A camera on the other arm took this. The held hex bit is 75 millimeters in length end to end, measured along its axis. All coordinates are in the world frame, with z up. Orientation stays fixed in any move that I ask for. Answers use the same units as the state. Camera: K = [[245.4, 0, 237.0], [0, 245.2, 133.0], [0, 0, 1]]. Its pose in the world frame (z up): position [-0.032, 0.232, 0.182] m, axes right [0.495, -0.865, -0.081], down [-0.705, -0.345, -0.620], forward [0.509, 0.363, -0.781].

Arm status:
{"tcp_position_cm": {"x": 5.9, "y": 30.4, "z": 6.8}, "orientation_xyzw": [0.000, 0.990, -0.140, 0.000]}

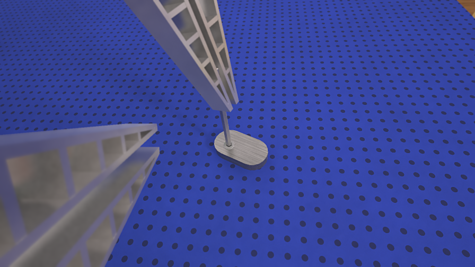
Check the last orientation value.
[0.000, 0.990, -0.140, 0.000]

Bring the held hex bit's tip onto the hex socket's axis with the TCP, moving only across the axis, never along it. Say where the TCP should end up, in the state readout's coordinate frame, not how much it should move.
{"x": 5.9, "y": 30.4, "z": 6.8}

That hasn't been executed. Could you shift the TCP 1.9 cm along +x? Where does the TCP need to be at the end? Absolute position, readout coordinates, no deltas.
{"x": 7.8, "y": 30.4, "z": 6.8}
